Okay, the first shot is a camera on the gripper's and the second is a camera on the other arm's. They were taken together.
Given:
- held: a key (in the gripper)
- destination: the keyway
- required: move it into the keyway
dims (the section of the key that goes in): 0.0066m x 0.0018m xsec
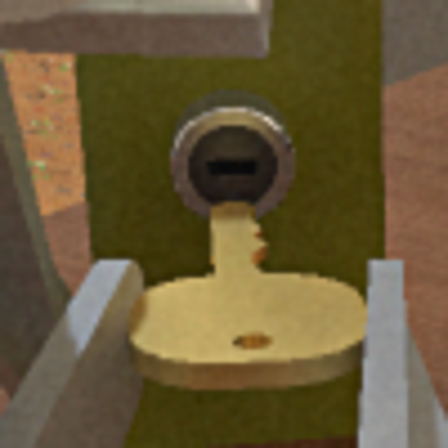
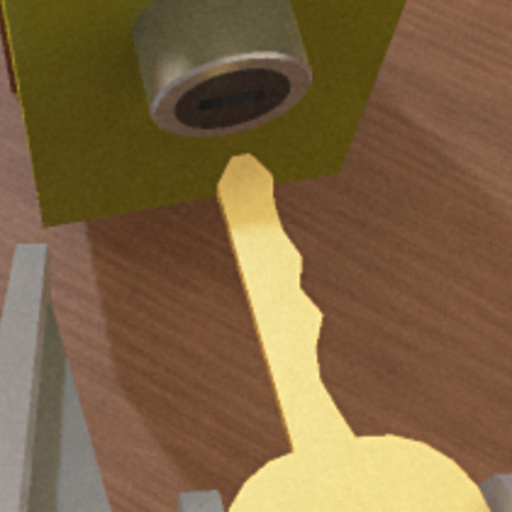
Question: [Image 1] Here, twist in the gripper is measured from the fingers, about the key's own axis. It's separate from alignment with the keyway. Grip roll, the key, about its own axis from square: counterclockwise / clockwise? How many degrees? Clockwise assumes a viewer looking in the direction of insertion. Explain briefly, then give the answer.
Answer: Across its leading end, its midline runs from (227, 207) to (241, 207)
Square in the fingers, that would run from (227, 207) to (241, 206)
So it's rolled about 1° clockwise
So: clockwise, 1°

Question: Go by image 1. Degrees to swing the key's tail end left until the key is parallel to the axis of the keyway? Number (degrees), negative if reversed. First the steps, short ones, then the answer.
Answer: Leading end at (234, 207)
50 mm back along its center line: (252, 347)
If it were straight, that would be at (243, 372)
The difference has a component of 10.1 px right
At about 9.83 px/mm, that's 10.1 / 9.83 = 1.0 mm
Its tail end leans asin(1.0 / 50) = 1° that way, so its leading end points left
So: 1

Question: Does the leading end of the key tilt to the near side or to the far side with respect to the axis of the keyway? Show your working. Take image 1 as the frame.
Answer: Leading end at (234, 207)
50 mm back along its center line: (252, 347)
If it were straight, that would be at (243, 372)
The difference has a component of 24.1 px to the near side
At about 8.81 px/mm, that's 24.1 / 8.81 = 2.7 mm
Its tail end leans asin(2.7 / 50) = 3° that way, so its leading end points to the far side
So: far side

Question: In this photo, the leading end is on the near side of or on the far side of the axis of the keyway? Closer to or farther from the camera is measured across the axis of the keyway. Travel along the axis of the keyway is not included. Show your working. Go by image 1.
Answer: Image 1: leading end at (234, 207), keyway at (232, 167)
Image 2: leading end at (239, 159), keyway at (232, 99)
Let g be the gap along the axis, d the offset away from image 1's camera, and s the offset to the right in image 1
s ≈ -0.1 mm
In image 1 it looks 5.5 mm out along the axis: 0.31 g + 0.95 d = 5.5
In image 2 it looks 6.3 mm out along the axis: 0.9 g + 0.43 d + 0.09 s = 6.3
Solving: g = 5.0 mm, d = 4.1 mm
So: far side
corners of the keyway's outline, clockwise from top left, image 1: (206, 160), (258, 158), (258, 173), (207, 176)
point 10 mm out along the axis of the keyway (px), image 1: (234, 190)
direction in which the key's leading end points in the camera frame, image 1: [-0.16, -0.27, 0.95]
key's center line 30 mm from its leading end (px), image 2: (321, 430)
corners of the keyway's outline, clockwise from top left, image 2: (199, 100), (266, 88), (264, 99), (198, 110)
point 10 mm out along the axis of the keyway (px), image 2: (255, 184)
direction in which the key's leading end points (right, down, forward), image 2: [-0.21, -0.86, 0.46]
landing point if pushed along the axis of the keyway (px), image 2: (228, 117)
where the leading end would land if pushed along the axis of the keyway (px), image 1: (233, 195)

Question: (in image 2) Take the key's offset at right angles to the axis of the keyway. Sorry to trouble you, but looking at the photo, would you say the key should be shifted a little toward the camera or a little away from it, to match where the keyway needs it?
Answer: toward

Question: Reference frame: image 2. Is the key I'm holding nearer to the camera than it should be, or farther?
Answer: It's farther than it should be.
